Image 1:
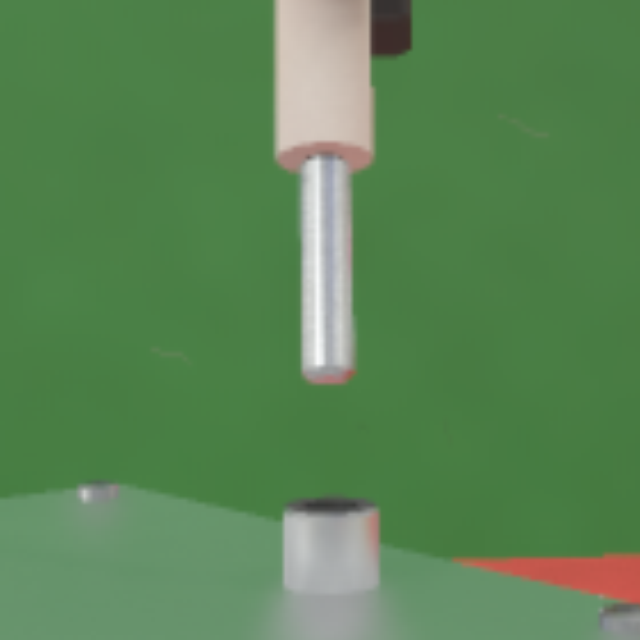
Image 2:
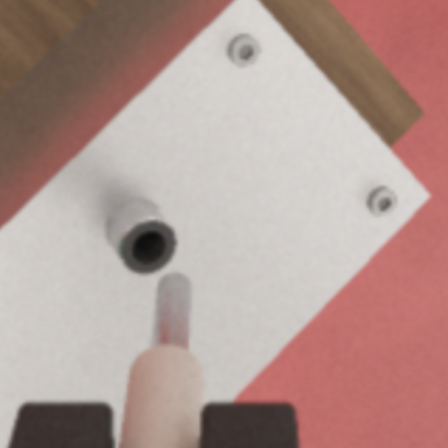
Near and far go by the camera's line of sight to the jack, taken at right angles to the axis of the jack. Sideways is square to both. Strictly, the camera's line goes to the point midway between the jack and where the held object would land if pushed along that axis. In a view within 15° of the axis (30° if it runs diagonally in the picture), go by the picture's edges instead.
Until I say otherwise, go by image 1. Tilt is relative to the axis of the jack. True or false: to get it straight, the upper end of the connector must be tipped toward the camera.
True

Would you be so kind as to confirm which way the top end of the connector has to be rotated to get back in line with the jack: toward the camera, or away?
Toward

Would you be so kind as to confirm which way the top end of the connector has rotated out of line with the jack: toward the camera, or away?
Away
